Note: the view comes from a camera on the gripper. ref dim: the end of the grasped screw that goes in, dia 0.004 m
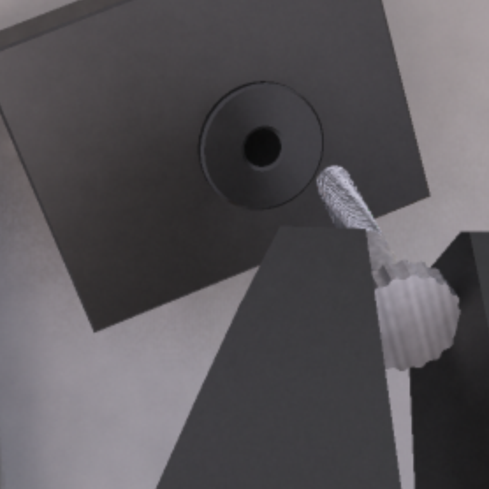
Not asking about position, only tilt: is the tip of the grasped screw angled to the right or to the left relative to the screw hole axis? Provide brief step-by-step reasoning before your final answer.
Tip at (332, 181)
30 mm back along its center line: (400, 310)
If it were straight, that would be at (447, 258)
The difference has a component of 40.0 px to the left
At about 10.66 px/mm, that's 40.0 / 10.66 = 3.8 mm
Its tail end leans asin(3.8 / 30) = 7° that way, so its tip points to the right
So: right
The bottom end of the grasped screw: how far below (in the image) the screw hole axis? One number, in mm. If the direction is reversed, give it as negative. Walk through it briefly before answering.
Tip at (332, 181), screw hole at (263, 148)
Gap along the axis ≈ 18.8 mm
Pushed straight in, it lands at (285, 149)
Its miss has a component of 2.0 px toward the bottom of the picture
Scale that way ≈ 7.51 px/mm
Offset = 2.0 / 7.51 = 0.3 mm
So: 0.3
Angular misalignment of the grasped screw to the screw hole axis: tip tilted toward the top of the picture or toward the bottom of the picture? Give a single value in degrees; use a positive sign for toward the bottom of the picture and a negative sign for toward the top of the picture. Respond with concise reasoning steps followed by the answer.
Tip at (332, 181)
30 mm back along its center line: (400, 310)
If it were straight, that would be at (447, 258)
The difference has a component of 51.6 px toward the bottom of the picture
At about 10.8 px/mm, that's 51.6 / 10.8 = 4.8 mm
Its tail end leans asin(4.8 / 30) = 9° that way, so its tip points toward the top of the picture
So: -9
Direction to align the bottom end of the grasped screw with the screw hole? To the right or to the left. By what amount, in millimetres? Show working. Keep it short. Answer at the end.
Tip at (332, 181), screw hole at (263, 148)
Gap along the axis ≈ 18.8 mm
Pushed straight in, it lands at (285, 149)
Its miss has a component of 21.9 px to the right
Scale that way ≈ 7.27 px/mm
Offset = 21.9 / 7.27 = 3.0 mm
So: left, 3.0 mm
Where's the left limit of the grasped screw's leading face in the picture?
(315, 181)
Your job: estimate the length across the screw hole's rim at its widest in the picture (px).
39 px
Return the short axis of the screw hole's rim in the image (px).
36 px
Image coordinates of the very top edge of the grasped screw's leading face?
(334, 165)
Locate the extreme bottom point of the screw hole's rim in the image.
(263, 167)
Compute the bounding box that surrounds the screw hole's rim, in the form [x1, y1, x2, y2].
[245, 129, 282, 167]
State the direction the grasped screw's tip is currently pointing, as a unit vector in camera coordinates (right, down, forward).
[-0.07, -0.50, 0.86]
